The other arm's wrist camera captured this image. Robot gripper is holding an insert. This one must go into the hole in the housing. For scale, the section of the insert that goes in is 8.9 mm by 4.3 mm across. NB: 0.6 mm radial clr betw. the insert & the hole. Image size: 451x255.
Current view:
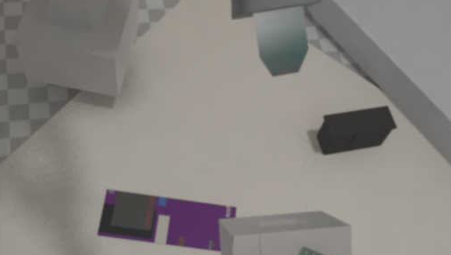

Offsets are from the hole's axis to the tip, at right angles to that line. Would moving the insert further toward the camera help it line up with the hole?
No

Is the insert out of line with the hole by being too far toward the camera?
Yes

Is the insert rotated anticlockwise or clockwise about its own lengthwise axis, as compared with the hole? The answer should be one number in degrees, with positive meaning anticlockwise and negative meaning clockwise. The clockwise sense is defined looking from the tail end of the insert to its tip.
0.1

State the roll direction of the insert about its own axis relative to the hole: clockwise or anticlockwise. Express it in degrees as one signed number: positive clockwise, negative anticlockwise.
-0.1

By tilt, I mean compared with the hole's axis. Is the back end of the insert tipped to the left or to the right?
left

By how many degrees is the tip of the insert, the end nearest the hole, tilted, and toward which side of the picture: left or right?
6.1° to the right

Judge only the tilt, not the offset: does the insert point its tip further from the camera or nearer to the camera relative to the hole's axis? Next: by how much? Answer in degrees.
further, 6.3°

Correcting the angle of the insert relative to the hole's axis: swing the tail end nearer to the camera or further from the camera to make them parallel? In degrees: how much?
further, 6.3°

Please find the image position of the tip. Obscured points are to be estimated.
x=284, y=74

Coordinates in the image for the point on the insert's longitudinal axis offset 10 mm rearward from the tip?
x=275, y=16

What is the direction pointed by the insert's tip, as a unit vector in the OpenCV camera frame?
[0.16, 0.95, 0.27]

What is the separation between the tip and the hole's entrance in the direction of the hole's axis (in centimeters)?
2.83 cm

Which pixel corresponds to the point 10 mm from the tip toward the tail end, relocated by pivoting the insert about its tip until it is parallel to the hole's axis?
x=281, y=16

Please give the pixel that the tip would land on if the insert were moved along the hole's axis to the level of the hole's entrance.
x=289, y=229

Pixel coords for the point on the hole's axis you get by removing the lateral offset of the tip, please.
x=275, y=77
